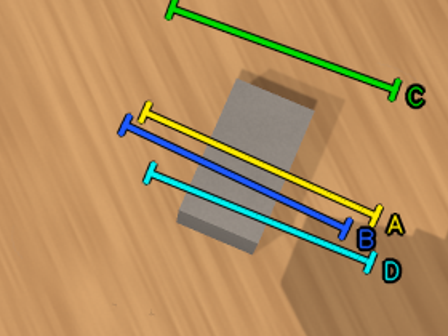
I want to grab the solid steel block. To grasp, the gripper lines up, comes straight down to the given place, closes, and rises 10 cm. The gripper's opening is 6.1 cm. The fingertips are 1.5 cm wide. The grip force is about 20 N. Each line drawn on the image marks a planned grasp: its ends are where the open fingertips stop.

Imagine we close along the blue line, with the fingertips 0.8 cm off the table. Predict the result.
It's held firmly, and lifts cleanly.
